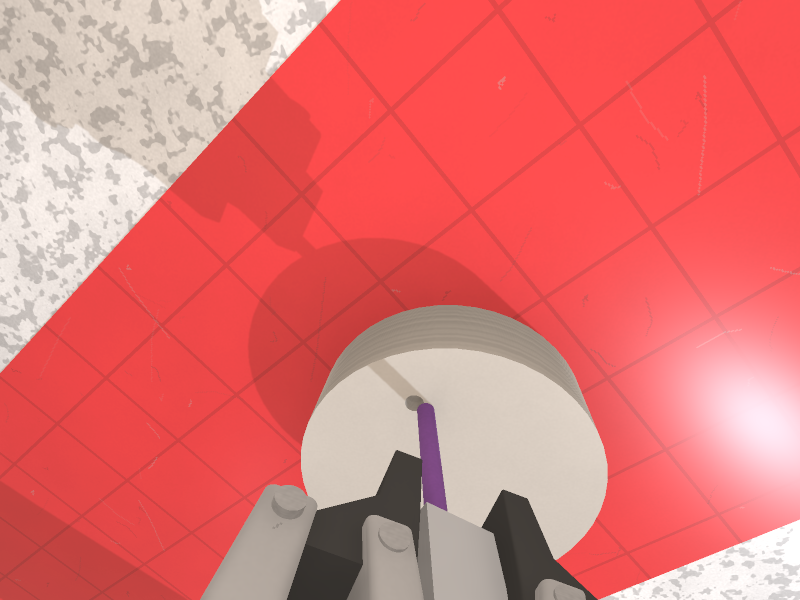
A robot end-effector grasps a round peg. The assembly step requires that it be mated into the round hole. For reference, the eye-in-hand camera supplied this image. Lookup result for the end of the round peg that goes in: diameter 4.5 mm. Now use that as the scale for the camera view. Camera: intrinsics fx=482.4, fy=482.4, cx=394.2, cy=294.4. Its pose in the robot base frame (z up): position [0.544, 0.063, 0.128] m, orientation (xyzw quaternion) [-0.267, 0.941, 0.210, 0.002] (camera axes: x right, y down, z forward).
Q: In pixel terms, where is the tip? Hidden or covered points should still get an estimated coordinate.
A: [425, 410]
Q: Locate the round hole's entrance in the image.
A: [414, 403]
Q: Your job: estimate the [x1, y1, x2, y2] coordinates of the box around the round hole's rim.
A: [405, 395, 423, 411]
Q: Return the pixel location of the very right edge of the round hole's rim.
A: [423, 404]
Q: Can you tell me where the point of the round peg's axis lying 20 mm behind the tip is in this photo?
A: [430, 462]
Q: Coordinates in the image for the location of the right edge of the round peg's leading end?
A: [434, 411]
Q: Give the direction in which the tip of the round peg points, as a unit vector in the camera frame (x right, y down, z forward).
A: [0.00, -0.35, 0.94]
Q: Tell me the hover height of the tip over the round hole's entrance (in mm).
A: 0 mm
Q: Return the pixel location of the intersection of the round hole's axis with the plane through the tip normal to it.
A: [414, 404]
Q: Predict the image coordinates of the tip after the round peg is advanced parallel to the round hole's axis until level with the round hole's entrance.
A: [425, 409]
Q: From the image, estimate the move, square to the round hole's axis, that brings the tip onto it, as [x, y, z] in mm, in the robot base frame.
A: [3.4, 0.0, 0.0]
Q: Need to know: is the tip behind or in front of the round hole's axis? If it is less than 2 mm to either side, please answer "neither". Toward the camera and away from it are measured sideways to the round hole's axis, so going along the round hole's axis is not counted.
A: neither
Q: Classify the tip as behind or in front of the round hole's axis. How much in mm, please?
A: Behind, 1 mm
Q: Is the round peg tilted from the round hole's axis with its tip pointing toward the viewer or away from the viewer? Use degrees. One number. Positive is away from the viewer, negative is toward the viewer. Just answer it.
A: 3
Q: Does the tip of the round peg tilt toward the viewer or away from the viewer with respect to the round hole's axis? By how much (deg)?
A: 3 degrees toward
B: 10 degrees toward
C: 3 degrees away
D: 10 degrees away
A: C
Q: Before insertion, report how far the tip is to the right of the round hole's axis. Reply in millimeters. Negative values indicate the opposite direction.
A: 3
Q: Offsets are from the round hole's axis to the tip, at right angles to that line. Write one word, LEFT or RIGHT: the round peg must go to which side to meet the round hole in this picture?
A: LEFT
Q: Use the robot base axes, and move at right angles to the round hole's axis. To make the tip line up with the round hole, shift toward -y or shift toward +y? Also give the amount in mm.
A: 0 mm
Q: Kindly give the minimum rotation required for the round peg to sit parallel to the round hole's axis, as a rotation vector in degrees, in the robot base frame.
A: [-6, 4, 0]
